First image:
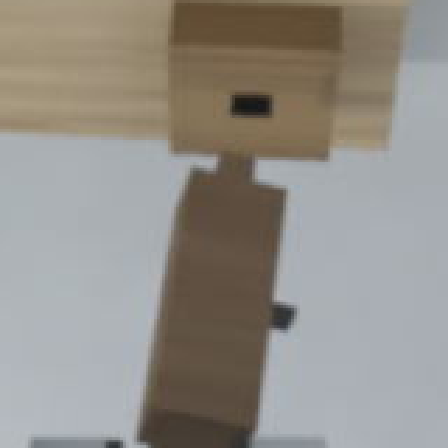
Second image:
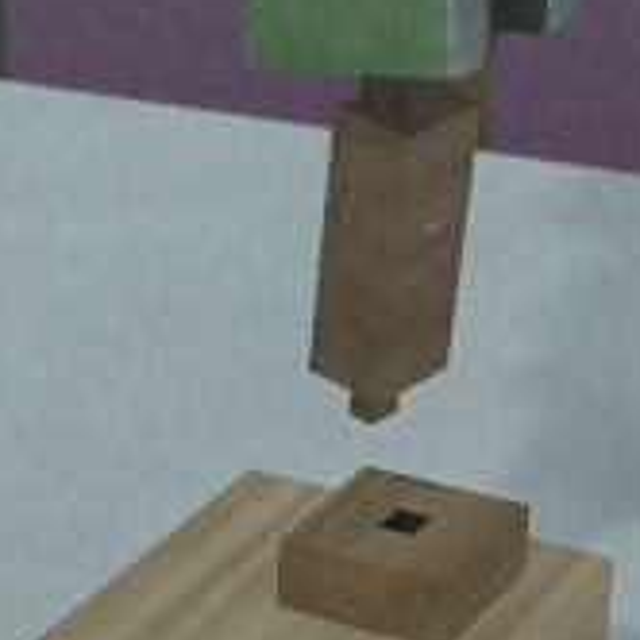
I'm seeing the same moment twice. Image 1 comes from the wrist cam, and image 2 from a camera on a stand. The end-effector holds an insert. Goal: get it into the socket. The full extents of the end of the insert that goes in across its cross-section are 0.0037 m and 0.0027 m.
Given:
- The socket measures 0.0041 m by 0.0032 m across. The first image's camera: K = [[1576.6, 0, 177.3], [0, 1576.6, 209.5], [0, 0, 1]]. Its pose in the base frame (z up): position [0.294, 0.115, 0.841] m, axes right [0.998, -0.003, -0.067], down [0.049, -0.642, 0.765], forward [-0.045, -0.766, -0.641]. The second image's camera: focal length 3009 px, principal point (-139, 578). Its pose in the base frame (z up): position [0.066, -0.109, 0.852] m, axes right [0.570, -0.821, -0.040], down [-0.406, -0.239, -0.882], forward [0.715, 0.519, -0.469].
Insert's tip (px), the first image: (235, 161)
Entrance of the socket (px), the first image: (251, 105)
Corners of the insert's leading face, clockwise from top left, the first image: (221, 149), (256, 158), (250, 173), (215, 164)
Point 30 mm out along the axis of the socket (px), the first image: (239, 336)
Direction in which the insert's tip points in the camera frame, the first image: [0.14, -0.82, 0.56]
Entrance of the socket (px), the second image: (405, 521)
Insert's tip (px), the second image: (373, 413)
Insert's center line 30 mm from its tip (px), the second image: (407, 111)
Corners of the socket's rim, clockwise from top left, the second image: (379, 526), (399, 509), (430, 516), (411, 534)
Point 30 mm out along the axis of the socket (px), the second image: (420, 215)
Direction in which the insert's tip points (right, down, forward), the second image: [0.00, 0.82, 0.57]
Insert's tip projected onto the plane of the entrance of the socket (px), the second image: (368, 519)
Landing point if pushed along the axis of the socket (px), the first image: (240, 84)

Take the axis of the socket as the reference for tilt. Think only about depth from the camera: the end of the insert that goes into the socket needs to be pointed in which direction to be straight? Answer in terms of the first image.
Away from the camera

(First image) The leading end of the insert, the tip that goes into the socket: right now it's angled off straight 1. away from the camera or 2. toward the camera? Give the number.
2

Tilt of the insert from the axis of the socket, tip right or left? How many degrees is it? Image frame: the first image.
Right, 4°

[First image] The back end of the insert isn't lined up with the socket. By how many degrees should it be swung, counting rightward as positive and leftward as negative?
+4°

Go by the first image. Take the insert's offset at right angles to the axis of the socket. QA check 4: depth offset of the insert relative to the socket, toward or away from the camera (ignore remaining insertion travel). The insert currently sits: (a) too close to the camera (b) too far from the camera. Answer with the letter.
a

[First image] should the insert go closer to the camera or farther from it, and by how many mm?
farther from the camera, 3.1 mm

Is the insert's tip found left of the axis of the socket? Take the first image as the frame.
Yes

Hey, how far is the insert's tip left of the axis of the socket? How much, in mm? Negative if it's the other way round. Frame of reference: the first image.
+1.3

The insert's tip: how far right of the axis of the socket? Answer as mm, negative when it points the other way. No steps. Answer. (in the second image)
-3.3

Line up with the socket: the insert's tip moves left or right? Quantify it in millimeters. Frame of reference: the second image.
Right, 3.3 mm
